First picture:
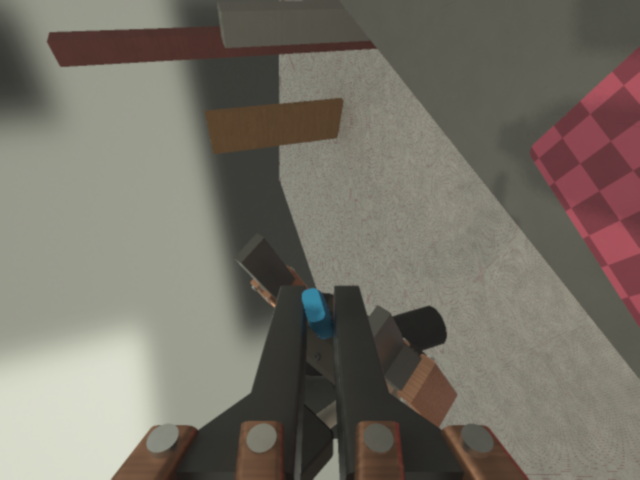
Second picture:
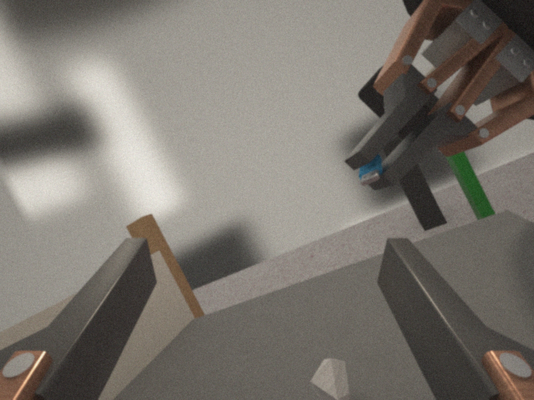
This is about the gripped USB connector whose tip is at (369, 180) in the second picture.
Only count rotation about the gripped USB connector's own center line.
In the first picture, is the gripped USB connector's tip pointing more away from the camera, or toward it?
away
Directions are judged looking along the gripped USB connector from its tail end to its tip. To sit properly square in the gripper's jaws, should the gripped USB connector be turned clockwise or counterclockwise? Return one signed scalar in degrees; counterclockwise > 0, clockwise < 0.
-16
